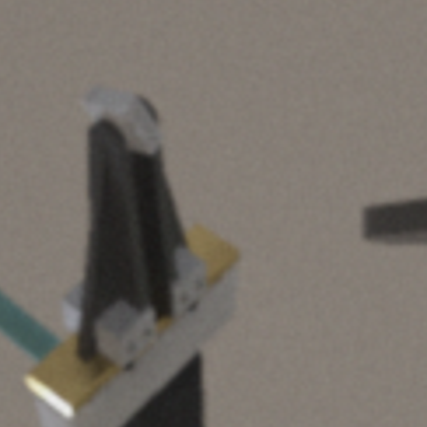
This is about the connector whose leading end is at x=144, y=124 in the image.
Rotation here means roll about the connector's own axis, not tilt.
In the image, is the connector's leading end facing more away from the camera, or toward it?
toward
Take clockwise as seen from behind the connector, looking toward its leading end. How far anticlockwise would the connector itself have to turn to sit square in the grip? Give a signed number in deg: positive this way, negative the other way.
15
